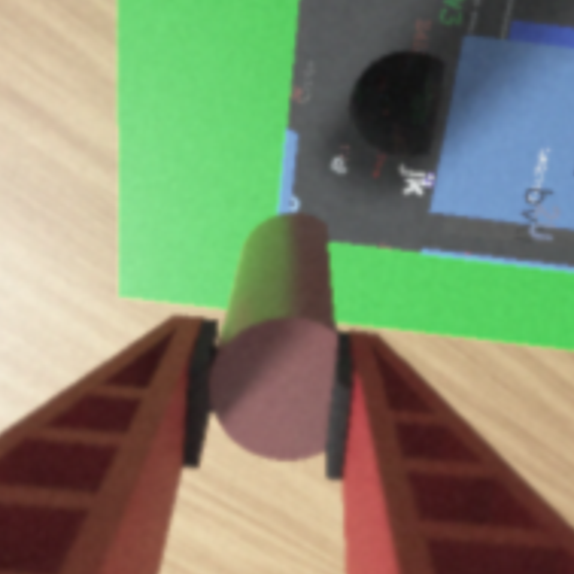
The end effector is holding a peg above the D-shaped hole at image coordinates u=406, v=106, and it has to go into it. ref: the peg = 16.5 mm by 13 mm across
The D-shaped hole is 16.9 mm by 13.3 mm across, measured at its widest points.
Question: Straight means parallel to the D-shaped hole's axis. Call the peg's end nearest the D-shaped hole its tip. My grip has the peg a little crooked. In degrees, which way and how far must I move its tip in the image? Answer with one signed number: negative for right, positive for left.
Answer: -2.8°
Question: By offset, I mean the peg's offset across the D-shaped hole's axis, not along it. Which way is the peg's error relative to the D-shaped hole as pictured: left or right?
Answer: Left
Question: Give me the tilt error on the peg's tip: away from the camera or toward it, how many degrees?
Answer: Away from the camera, 15.0°
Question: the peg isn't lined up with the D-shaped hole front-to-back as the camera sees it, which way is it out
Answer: back, away from the camera
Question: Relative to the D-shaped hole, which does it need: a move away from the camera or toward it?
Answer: toward
